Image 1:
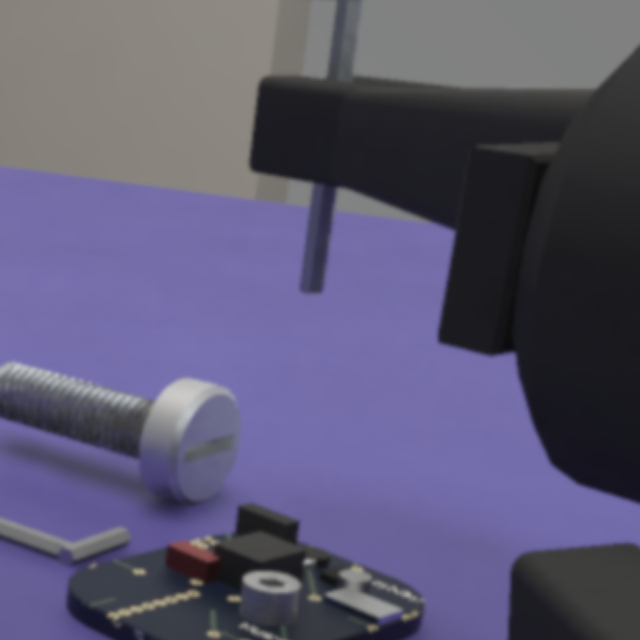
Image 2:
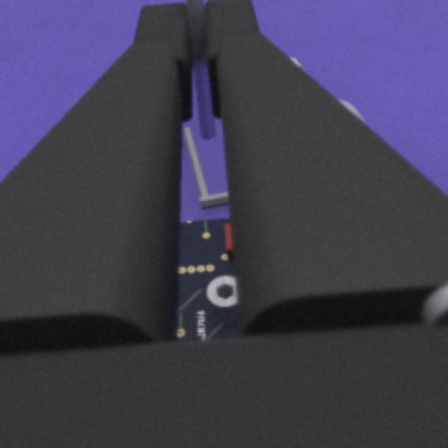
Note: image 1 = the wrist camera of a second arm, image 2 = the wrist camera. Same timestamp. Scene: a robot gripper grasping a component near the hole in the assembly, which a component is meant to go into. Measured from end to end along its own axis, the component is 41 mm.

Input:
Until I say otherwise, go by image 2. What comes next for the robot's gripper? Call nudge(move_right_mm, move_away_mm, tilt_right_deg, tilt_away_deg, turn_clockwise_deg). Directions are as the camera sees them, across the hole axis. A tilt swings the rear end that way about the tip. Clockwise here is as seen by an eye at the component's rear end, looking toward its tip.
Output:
nudge(0.1, 0.0, 0, 0, 0)
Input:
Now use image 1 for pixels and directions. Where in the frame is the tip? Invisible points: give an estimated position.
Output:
(311,292)
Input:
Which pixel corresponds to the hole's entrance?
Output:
(272,581)
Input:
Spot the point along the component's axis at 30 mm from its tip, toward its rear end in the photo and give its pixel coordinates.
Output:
(342,62)
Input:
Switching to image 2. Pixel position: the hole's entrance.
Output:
(225,290)
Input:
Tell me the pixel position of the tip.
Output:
(208,135)
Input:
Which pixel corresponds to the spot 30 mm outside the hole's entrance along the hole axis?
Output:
(214,187)
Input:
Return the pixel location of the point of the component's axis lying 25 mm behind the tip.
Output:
(197,24)
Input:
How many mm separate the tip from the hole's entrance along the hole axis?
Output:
43.3 mm
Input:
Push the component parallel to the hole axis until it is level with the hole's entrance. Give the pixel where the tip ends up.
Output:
(224,290)
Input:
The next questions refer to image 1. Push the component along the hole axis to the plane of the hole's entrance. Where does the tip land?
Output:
(271,582)
